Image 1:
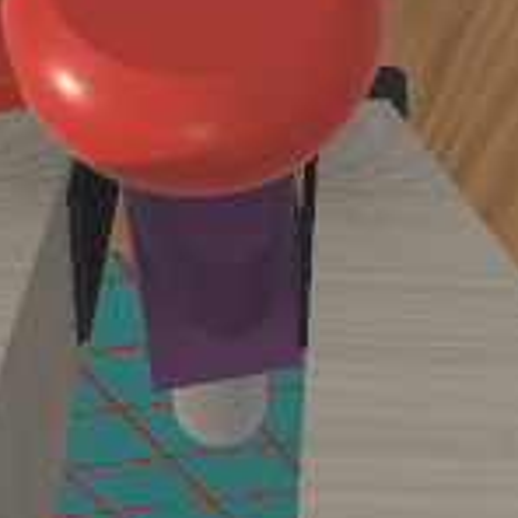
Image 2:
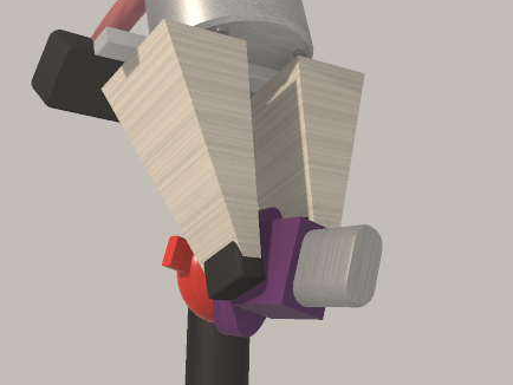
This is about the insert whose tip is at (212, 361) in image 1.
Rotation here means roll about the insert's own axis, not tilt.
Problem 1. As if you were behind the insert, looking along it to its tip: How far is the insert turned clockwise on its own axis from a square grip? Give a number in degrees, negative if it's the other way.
-13
